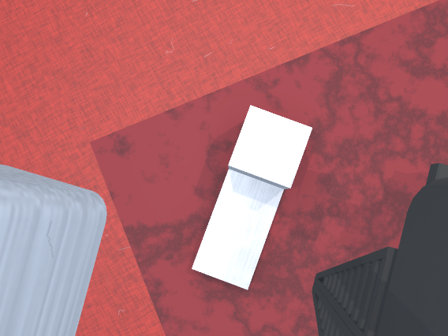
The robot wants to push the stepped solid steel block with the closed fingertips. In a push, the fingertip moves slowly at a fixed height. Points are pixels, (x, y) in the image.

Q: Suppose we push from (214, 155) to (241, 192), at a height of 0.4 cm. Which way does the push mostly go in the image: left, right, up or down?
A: down

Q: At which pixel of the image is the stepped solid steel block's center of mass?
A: (259, 171)

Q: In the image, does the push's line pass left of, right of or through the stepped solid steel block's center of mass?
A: Left of it

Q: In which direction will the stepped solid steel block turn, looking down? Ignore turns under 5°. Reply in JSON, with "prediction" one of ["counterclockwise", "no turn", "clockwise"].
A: {"prediction": "counterclockwise"}
